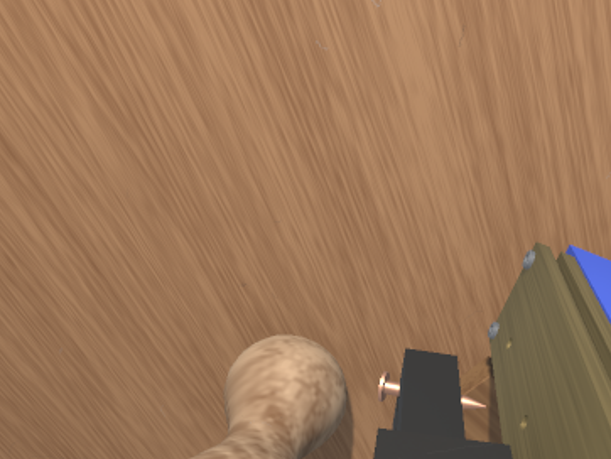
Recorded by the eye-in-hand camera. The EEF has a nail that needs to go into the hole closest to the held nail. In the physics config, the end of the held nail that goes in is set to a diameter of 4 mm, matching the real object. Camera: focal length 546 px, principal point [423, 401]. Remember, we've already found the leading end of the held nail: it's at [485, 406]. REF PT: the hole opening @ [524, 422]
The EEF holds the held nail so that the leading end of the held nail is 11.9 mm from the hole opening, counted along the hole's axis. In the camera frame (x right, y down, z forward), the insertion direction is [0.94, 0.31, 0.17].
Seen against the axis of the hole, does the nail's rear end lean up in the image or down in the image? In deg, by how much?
Down, 7°
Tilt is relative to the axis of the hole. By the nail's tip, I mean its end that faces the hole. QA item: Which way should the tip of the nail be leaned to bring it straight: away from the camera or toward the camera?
The tip should be leaned 16° away from the camera.
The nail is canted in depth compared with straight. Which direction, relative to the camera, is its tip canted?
Toward the camera
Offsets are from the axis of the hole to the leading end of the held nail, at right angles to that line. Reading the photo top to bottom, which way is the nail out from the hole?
Toward the top
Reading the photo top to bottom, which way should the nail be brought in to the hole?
Toward the bottom
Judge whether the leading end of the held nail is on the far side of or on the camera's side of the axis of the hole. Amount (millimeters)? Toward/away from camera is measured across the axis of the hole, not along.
0 mm
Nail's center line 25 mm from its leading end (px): [399, 389]
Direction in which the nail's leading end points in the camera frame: [0.97, 0.20, -0.12]
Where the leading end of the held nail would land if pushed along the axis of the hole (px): [524, 419]
